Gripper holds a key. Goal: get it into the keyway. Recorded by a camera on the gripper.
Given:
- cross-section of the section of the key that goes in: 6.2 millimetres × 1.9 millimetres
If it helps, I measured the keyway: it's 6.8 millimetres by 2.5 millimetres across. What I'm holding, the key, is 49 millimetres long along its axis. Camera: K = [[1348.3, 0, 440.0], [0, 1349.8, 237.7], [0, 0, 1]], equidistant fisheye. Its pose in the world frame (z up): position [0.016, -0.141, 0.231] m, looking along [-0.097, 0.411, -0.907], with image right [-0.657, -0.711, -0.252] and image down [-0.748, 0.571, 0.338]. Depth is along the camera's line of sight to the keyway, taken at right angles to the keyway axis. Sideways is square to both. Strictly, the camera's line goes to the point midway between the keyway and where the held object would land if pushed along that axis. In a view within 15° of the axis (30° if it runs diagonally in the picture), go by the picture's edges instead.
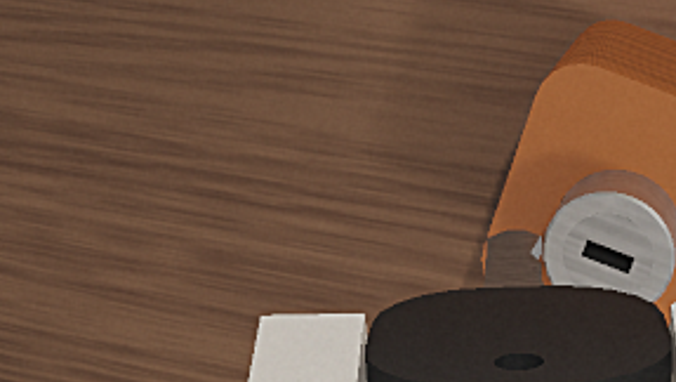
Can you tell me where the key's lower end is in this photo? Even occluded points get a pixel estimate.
(515,238)
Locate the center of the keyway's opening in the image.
(608,256)
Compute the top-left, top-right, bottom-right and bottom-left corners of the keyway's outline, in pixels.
(587,239), (635,257), (628,274), (581,255)
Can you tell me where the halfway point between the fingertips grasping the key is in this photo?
(518,352)
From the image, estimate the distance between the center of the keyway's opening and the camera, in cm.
17.9 cm
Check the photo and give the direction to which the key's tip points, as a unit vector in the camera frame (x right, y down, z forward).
[0.05, -0.26, 0.97]
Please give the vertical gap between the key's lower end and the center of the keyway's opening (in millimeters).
29 mm
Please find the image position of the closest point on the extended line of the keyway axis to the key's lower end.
(572,346)
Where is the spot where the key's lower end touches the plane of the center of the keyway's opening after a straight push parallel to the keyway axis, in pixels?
(559,163)
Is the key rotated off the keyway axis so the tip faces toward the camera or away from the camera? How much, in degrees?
Away, 10°
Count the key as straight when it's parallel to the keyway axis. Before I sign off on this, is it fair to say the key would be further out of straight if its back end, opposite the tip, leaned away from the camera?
No
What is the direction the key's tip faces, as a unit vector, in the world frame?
[0.07, 0.22, -0.97]
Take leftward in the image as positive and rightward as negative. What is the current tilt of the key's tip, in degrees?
9°
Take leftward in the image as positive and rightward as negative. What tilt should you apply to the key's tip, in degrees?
-9°
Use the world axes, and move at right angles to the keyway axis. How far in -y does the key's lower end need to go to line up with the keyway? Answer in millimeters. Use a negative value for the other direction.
-3
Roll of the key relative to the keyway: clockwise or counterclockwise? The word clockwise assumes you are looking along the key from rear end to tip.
Counterclockwise
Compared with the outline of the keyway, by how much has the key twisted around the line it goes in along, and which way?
Anticlockwise, 21°.
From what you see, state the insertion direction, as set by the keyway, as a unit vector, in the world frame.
[0.00, 0.00, -1.00]
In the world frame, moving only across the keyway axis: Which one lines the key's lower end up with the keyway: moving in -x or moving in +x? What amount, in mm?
-x, 14 mm
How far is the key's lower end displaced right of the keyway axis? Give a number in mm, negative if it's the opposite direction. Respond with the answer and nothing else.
-11
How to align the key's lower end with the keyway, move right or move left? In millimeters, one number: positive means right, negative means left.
+11
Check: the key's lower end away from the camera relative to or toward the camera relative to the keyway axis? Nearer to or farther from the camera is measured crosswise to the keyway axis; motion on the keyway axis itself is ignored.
Toward
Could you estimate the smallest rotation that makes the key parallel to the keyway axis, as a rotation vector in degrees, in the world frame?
[-13, 4, 0]
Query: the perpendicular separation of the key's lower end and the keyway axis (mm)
14 mm
